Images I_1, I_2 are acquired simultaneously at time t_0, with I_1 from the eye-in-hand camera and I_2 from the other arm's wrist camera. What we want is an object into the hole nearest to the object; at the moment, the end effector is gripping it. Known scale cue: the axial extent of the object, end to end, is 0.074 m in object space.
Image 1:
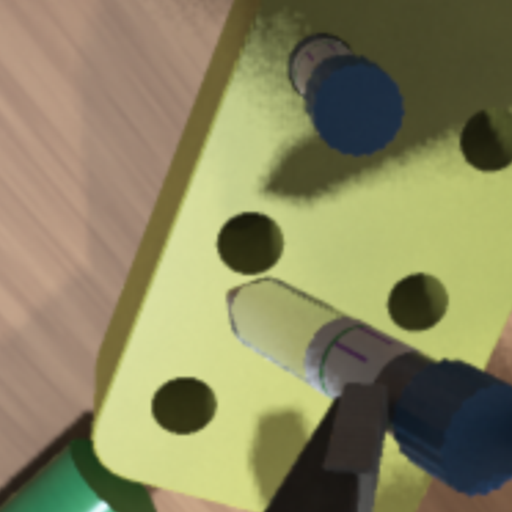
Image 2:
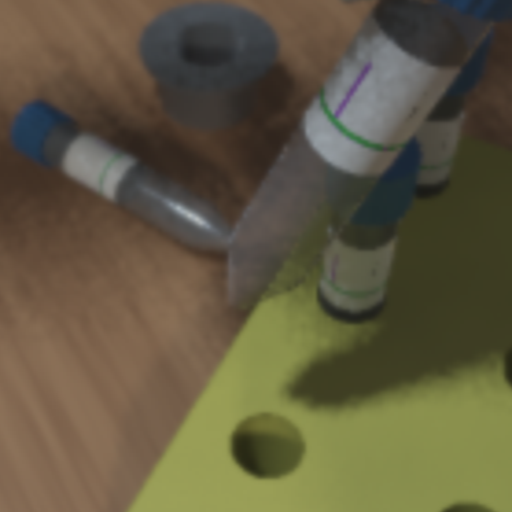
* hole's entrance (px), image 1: [250, 243]

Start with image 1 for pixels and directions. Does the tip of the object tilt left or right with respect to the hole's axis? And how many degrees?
21.8 deg left

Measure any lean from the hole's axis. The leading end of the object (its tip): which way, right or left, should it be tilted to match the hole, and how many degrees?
Right, 21.8°
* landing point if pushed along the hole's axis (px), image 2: [232, 428]
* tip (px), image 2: [237, 301]
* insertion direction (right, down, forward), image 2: [0.01, 0.62, 0.78]
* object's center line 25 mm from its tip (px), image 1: [303, 335]

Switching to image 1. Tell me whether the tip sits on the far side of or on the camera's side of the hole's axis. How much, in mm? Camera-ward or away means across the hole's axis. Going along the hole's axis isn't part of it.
4.4 mm to the camera's side
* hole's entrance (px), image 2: [267, 445]
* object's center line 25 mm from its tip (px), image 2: [308, 197]
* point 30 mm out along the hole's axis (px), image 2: [275, 351]
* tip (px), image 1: [233, 295]
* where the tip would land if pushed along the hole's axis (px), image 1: [217, 231]
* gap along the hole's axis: 38.7 mm

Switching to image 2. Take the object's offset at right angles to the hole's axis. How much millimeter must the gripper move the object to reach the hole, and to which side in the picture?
6.6 mm to the right
